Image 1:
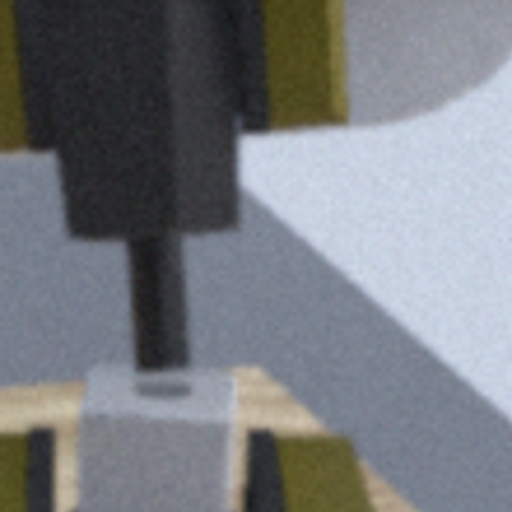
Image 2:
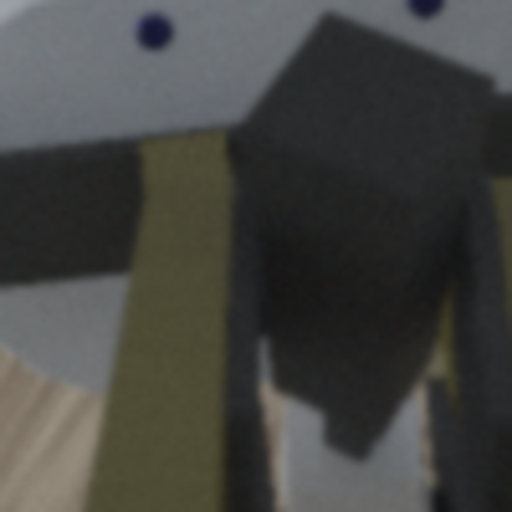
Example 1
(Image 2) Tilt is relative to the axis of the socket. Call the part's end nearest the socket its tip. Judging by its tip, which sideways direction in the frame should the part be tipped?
Right

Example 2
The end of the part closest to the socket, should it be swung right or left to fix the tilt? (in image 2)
It should be swung right.

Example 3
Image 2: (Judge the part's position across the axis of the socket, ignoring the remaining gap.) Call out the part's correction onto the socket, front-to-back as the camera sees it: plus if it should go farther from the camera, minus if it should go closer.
+1.9 mm

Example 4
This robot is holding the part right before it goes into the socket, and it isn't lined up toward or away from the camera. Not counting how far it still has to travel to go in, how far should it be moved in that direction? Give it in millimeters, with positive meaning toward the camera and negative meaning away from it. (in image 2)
-1.9 mm

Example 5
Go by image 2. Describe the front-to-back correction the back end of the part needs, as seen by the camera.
Leaning away from the camera

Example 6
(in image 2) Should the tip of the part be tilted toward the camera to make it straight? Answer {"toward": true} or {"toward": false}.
{"toward": true}

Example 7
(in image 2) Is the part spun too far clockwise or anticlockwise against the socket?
clockwise

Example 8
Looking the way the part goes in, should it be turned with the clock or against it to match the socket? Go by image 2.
Against it

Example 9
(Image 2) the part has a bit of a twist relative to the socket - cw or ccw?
cw
